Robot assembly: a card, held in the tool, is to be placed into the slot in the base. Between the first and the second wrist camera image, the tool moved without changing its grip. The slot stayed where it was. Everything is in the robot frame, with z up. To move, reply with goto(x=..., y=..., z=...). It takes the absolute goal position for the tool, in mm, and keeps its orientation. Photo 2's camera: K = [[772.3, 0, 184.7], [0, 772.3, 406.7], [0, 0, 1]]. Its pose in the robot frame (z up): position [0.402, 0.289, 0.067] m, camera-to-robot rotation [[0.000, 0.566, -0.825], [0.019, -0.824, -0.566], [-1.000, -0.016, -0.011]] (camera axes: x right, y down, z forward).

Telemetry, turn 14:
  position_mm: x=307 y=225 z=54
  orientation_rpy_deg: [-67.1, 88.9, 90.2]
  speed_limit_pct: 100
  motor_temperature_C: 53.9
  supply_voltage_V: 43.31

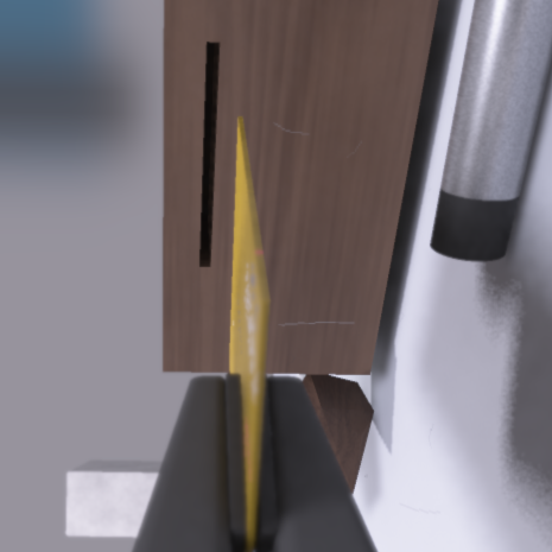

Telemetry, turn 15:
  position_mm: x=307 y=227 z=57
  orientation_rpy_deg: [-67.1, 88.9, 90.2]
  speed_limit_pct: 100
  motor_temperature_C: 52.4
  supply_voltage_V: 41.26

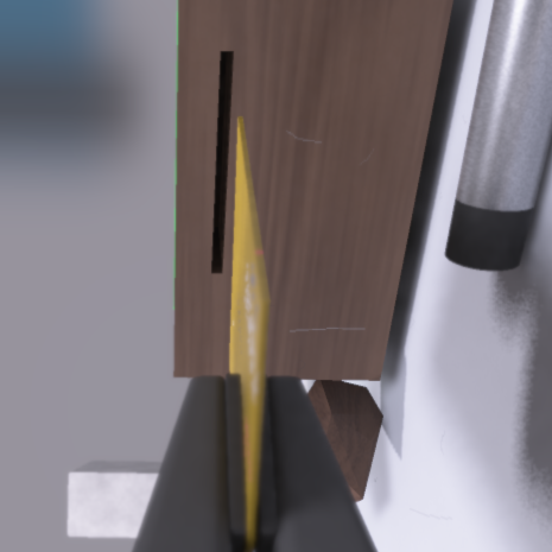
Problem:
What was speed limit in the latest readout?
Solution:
100%

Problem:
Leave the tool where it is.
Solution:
goto(x=307, y=227, z=57)
